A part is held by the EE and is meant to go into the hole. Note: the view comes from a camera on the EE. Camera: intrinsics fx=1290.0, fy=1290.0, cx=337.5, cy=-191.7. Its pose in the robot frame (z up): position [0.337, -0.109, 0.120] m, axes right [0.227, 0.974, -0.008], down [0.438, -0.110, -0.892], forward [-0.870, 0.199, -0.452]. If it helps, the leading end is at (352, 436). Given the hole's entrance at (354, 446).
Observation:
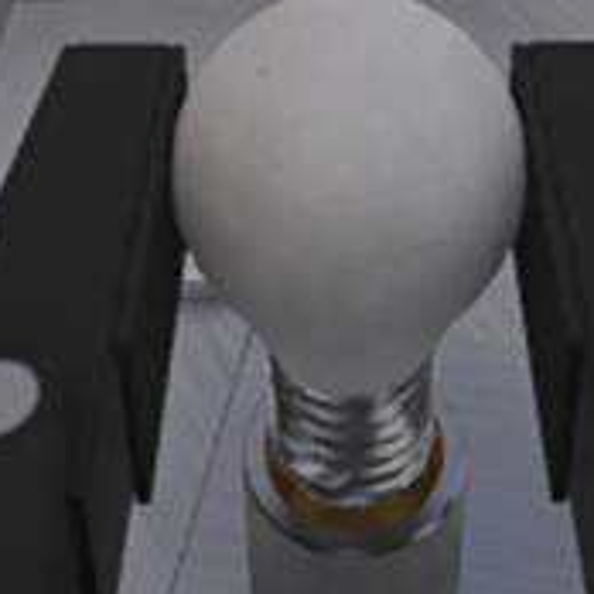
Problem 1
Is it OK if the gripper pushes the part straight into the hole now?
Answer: Yes. It's lined up and straight, so slide it straight in.
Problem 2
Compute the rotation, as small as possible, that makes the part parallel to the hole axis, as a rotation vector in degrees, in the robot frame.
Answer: [0, 0, 0]
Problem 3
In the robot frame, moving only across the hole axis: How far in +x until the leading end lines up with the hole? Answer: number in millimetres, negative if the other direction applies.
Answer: 0.0
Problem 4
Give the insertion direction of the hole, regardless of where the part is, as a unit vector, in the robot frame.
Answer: [0.00, 0.00, -1.00]
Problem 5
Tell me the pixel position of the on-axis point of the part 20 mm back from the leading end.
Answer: (350, 265)
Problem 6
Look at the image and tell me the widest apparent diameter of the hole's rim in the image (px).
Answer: 181
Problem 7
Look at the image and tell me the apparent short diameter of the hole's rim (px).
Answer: 161
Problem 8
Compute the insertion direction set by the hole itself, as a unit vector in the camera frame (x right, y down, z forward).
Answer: [0.01, 0.89, 0.45]
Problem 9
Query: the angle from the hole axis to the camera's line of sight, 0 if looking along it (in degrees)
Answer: 37
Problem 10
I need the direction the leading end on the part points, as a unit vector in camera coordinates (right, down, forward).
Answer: [0.02, 0.89, 0.45]
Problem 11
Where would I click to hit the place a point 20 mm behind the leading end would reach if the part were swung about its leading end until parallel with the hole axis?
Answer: (351, 265)
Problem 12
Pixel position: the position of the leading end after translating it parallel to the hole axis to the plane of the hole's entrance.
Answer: (352, 446)
